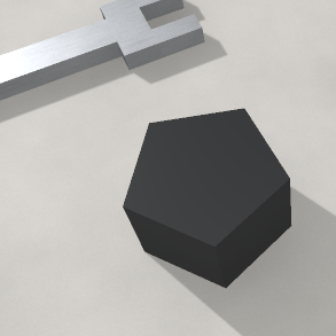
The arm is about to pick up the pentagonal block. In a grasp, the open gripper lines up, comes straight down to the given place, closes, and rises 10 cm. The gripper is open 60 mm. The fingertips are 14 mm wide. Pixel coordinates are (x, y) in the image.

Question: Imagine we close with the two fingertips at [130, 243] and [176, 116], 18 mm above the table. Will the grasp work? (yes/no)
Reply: yes
